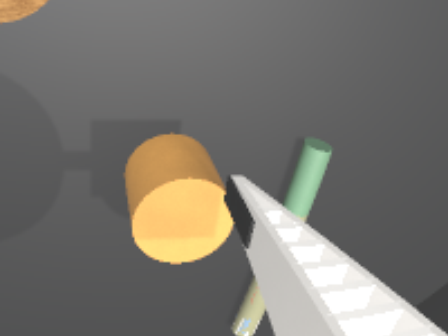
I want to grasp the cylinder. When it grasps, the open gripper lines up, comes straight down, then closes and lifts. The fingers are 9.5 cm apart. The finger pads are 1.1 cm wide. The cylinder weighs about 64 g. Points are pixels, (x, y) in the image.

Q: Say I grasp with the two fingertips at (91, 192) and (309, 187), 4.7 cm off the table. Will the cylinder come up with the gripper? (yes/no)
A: no
